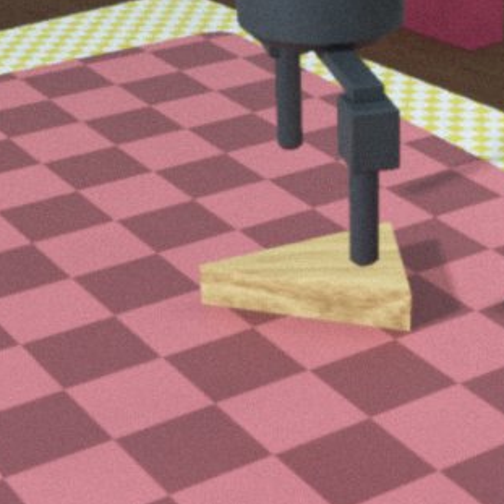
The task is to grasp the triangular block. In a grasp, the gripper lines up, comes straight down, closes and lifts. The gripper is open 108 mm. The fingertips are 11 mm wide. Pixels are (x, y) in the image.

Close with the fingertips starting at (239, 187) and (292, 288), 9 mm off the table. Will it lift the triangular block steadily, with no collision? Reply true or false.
false
